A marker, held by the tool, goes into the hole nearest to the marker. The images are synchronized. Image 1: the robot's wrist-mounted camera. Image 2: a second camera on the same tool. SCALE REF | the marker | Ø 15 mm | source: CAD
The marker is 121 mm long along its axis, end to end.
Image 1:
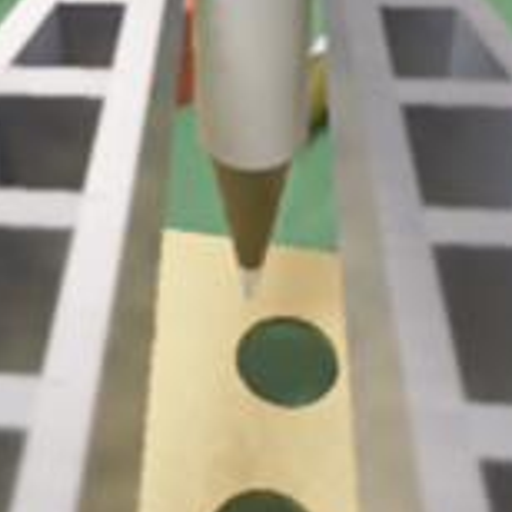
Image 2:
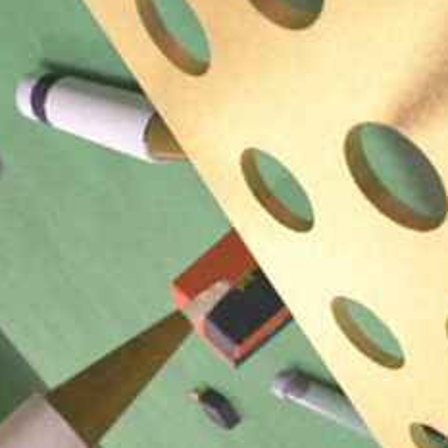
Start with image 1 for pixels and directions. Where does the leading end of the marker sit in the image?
(249,296)
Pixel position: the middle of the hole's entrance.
(287,359)
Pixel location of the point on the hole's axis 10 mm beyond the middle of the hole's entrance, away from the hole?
(288,319)
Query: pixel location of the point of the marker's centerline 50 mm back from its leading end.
(252,39)
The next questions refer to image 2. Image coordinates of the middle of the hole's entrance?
(276,191)
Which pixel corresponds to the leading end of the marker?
(226,283)
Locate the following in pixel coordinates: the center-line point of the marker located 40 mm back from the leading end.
(40,446)
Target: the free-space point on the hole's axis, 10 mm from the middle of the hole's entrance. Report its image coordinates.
(226,236)
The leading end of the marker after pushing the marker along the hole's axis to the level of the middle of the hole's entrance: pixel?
(296,222)
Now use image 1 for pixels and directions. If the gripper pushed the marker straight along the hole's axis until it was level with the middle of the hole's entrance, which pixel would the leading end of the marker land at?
(249,354)
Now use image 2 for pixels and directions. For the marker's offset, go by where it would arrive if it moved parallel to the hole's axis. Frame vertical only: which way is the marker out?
Toward the bottom
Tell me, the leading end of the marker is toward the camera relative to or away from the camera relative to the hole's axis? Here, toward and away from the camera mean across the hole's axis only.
away
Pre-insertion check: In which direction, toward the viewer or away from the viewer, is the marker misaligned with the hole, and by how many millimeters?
Away from the viewer, 1.7 mm
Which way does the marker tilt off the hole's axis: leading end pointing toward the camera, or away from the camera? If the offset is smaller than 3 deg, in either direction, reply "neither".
neither
